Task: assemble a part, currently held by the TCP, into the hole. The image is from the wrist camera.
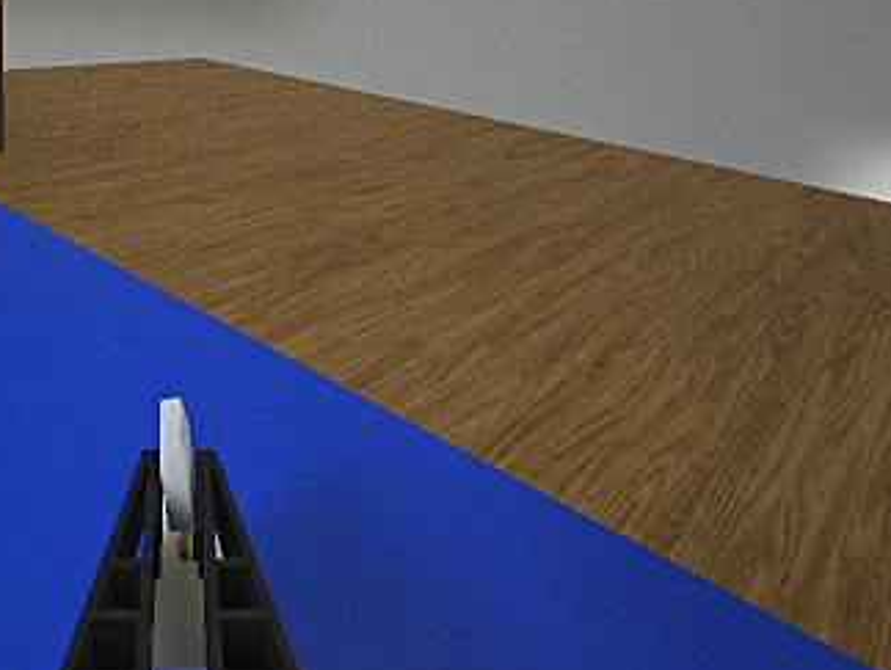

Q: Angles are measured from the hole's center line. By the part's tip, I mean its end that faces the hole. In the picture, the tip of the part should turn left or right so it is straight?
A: left

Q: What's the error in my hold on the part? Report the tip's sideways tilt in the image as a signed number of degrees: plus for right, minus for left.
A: 10°
